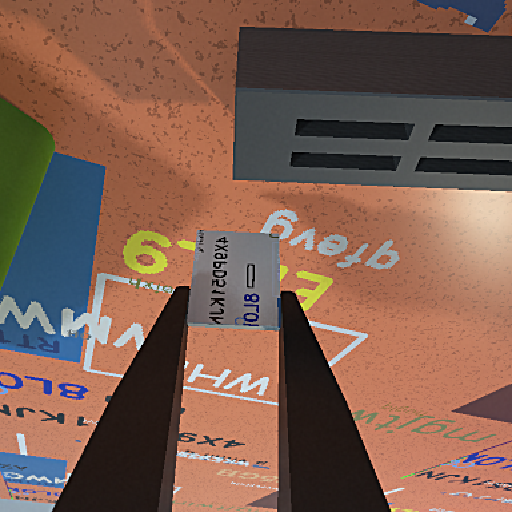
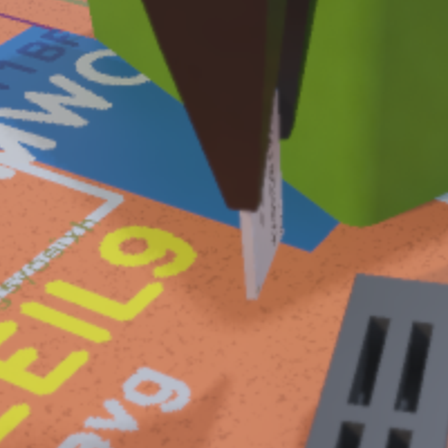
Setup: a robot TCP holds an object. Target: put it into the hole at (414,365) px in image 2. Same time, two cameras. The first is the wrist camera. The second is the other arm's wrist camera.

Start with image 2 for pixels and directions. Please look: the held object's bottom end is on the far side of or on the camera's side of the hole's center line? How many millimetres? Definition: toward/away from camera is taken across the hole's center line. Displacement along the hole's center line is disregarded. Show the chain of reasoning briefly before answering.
Image 2: leading end at [265, 265], hole at [414, 365]
Image 1: leading end at [238, 233], hole at [353, 129]
Let g be the gap along the axis, d the offset away from image 2's camera, and s the offset to the right in image 2
s ≈ -30.3 mm
In image 2 it looks 18.0 mm out along the axis: 0.76 g + 0.65 d + 0.07 s = 18.0
In image 1 it looks -36.2 mm across the axis (right is positive): -0.98 d + 0.19 s = -36.2
Solving: g = -0.1 mm, d = 31.1 mm
So: Far side, 31.1 mm

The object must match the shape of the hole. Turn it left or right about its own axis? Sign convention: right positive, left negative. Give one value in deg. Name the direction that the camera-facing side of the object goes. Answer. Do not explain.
0
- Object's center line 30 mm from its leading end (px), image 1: [233, 320]
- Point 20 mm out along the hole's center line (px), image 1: [363, 191]
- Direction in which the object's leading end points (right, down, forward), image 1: [0.05, -0.85, 0.53]
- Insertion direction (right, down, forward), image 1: [0.05, -0.85, 0.53]
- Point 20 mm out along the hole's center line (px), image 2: [423, 277]
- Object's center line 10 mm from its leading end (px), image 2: [263, 223]
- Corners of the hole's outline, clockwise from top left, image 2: [412, 321], [434, 323], [416, 413], [393, 410]
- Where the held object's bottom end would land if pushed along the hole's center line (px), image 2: [265, 266]
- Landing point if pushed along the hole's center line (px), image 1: [238, 233]
